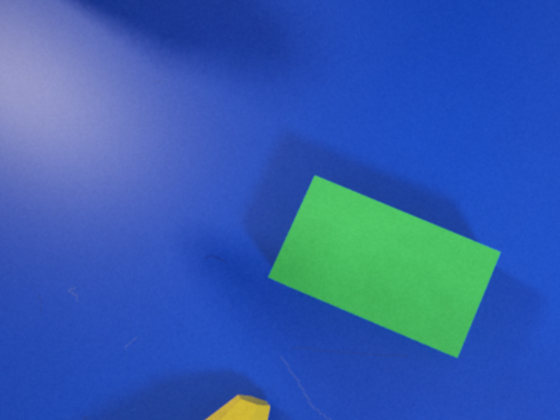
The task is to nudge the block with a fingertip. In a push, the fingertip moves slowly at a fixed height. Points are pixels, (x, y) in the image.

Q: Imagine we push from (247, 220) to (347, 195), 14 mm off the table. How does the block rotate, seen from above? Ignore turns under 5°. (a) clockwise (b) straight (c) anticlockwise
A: a
